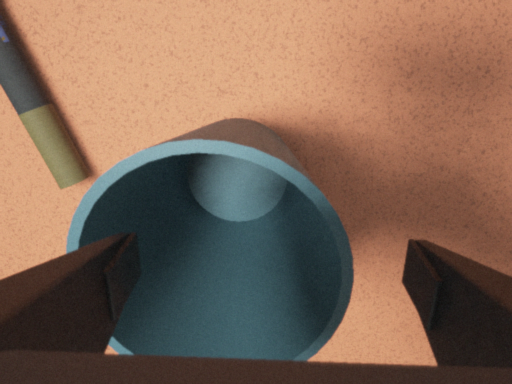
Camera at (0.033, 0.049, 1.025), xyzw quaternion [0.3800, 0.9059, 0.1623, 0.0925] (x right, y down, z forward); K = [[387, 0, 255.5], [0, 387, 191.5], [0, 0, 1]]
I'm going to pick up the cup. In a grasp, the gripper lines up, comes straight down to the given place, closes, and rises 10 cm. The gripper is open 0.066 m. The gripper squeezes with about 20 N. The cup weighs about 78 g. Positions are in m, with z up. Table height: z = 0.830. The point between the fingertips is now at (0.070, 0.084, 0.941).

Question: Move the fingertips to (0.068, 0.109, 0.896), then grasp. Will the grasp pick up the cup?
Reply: Yes

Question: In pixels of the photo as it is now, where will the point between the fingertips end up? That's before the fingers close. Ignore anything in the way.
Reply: (323, 232)

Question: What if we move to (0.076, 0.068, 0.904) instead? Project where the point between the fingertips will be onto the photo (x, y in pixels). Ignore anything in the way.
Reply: (223, 181)

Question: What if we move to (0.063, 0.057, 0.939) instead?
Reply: (206, 163)

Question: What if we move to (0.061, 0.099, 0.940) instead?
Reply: (336, 269)

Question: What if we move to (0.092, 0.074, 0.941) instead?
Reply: (180, 285)
